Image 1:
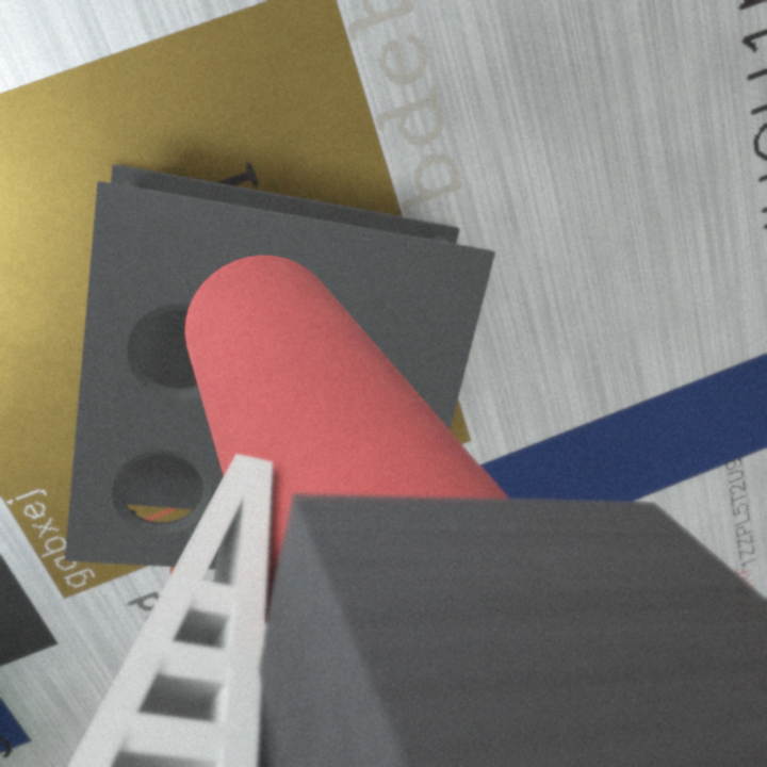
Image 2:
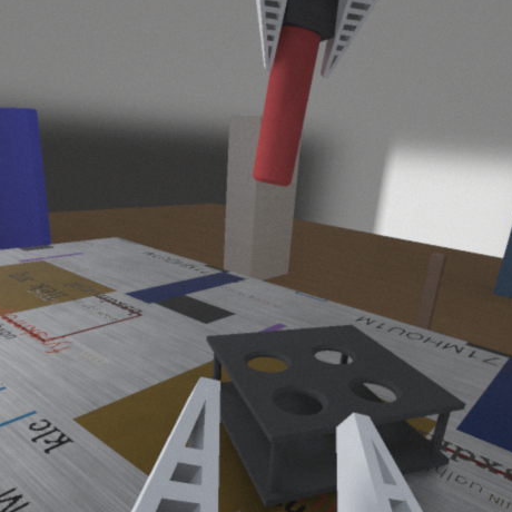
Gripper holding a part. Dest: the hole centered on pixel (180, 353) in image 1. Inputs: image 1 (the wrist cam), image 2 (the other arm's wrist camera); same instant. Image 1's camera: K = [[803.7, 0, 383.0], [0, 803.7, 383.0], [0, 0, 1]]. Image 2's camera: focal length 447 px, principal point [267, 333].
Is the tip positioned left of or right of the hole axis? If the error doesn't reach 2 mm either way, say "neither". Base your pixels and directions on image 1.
right
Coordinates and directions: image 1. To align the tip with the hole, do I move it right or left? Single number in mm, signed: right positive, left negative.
-16.4
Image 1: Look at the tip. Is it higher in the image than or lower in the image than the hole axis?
higher
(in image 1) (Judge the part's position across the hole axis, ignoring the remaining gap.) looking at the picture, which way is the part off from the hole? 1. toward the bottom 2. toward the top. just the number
2
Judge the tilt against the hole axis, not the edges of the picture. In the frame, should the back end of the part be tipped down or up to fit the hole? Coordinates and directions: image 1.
up
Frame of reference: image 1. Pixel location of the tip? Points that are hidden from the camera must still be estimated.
[259, 324]
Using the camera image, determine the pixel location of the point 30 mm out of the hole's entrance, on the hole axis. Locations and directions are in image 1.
[176, 399]
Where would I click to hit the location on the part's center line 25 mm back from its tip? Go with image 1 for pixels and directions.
[298, 396]
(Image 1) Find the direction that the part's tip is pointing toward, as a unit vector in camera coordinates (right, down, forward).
[-0.31, -0.39, 0.87]
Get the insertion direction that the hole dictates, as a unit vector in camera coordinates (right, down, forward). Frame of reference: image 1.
[-0.20, -0.37, 0.91]
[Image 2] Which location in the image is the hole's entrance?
[267, 360]
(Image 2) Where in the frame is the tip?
[271, 183]
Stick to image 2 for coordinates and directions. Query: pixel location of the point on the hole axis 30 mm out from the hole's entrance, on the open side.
[272, 306]
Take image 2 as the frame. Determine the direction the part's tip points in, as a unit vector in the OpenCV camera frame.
[-0.19, 0.92, 0.35]
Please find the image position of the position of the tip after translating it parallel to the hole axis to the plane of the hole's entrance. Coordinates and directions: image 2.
[259, 333]
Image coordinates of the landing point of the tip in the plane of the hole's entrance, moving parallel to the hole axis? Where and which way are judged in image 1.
[237, 216]
